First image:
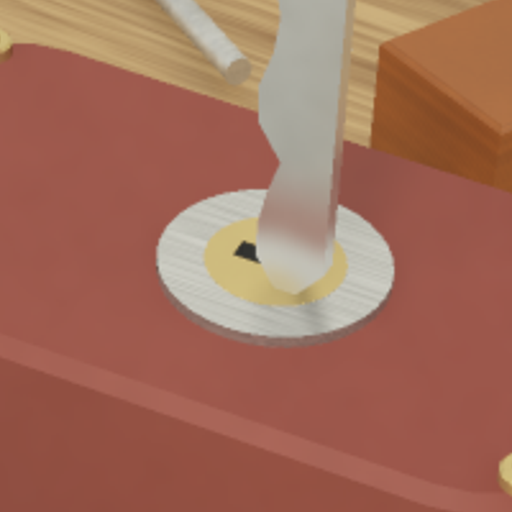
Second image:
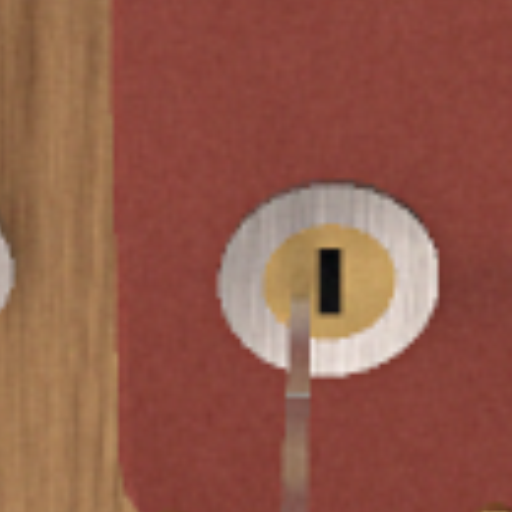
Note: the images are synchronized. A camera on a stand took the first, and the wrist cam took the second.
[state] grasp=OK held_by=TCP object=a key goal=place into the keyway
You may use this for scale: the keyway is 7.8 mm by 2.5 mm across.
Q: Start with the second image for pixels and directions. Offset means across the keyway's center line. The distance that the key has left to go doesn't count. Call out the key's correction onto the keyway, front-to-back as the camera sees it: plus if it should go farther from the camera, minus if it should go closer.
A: -2.5 mm
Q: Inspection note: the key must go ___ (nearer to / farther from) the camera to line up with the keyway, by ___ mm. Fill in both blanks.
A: Nearer to, 2.5 mm
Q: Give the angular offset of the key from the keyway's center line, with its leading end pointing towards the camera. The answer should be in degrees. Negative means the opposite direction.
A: 0.0
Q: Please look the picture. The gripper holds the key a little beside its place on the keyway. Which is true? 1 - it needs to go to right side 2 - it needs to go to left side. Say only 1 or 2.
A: 1
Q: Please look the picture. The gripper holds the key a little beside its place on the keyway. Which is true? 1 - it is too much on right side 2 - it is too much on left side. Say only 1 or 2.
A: 2
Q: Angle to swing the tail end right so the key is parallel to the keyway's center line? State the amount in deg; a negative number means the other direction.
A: 0.0
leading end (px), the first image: (288, 285)
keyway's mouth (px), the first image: (275, 260)
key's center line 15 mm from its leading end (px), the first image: (299, 142)
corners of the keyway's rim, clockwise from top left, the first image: (243, 240), (319, 266), (309, 280), (232, 255)
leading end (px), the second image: (300, 306)
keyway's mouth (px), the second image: (329, 282)
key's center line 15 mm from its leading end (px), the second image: (296, 418)
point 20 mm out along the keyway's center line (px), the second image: (330, 435)
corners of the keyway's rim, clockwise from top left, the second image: (318, 248), (343, 248), (341, 316), (316, 316)
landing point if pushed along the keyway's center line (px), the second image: (300, 305)
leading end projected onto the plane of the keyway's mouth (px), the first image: (288, 286)
